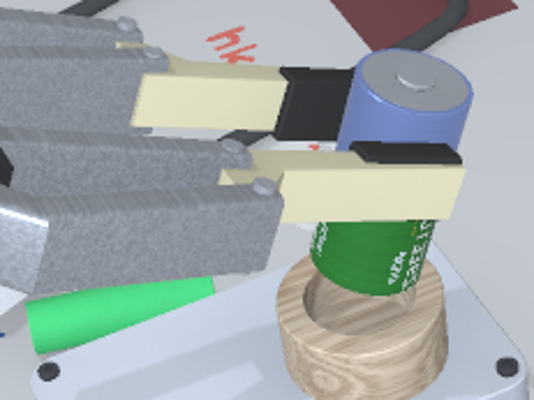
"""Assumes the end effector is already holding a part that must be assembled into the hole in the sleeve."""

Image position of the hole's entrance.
(359, 294)
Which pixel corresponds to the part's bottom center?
(364, 261)
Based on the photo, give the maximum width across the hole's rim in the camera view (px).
113
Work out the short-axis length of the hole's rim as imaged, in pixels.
79
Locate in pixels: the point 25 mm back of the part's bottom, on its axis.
(389, 173)
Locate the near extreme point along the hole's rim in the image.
(364, 335)
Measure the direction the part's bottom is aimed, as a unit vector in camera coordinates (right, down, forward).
[-0.16, 0.82, 0.54]
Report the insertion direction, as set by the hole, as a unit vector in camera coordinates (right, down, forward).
[0.15, 0.78, 0.61]
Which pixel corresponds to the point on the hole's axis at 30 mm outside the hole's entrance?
(346, 199)
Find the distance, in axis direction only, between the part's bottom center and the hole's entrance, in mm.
11.1
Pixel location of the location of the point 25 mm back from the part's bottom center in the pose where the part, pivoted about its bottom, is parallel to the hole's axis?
(354, 179)
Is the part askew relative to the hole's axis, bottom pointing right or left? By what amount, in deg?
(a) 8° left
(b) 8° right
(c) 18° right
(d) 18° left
d
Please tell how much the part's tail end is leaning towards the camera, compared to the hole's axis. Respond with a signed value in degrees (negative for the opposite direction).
-5
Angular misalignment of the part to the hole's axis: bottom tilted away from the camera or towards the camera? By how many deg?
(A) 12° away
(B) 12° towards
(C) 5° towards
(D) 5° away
C
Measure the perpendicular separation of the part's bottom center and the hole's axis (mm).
2.4
